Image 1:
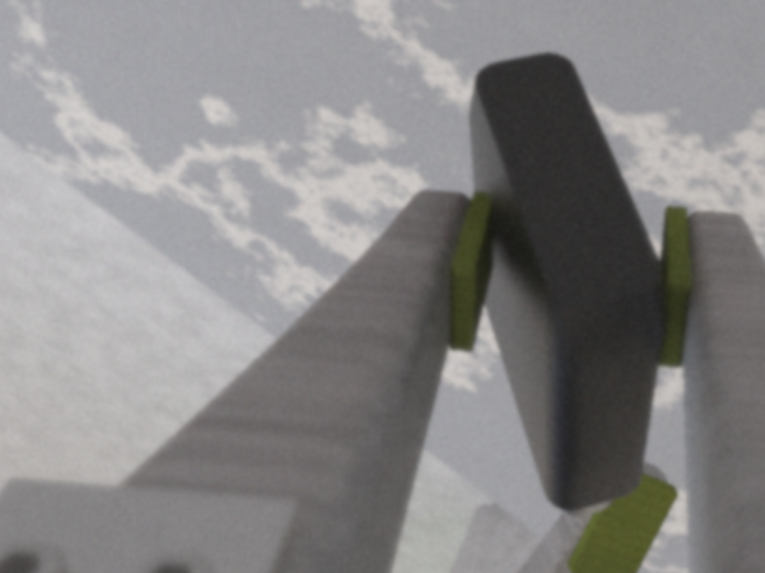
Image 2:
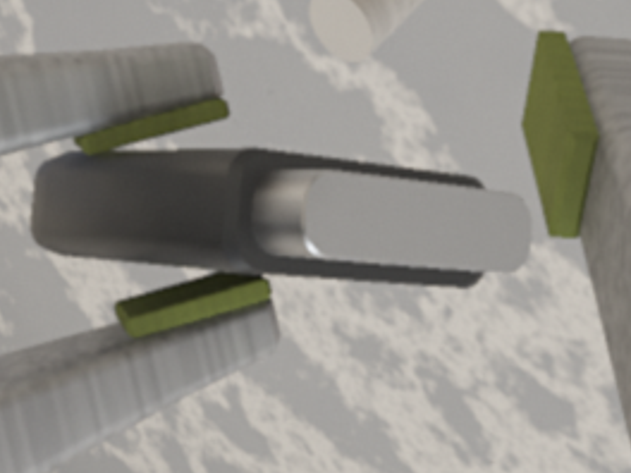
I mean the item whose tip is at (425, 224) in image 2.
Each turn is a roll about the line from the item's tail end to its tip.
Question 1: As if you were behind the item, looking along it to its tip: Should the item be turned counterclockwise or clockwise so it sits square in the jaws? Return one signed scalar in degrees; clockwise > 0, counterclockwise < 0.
+22
